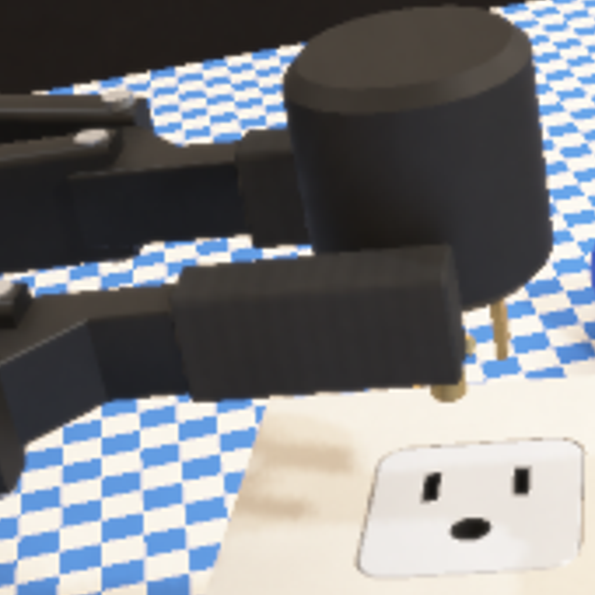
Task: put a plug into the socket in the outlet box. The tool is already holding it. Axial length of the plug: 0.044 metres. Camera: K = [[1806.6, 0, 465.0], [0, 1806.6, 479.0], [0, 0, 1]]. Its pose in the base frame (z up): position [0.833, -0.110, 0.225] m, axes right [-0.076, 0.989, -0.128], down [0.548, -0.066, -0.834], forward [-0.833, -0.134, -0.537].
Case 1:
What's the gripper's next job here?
It's lined up and straight, so push it straight in.
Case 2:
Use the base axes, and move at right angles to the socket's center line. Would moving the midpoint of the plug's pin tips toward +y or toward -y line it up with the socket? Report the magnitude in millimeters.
0 mm
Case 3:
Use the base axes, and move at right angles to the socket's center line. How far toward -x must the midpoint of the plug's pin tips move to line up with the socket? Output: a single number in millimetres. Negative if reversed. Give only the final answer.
0
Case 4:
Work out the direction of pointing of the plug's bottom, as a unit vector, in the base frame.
[0.01, 0.00, -1.00]
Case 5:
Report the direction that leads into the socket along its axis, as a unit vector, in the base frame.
[0.00, 0.00, -1.00]
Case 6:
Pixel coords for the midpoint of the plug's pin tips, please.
[453, 372]
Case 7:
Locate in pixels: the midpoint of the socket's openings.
[473, 504]
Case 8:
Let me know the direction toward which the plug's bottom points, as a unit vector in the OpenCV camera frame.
[0.13, 0.84, 0.53]
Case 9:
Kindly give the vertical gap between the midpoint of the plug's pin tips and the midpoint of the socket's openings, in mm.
21 mm
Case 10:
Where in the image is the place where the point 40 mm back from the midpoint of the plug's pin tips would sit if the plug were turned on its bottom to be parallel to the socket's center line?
[409, 81]
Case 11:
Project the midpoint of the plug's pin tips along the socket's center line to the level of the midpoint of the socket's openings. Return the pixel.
[473, 505]
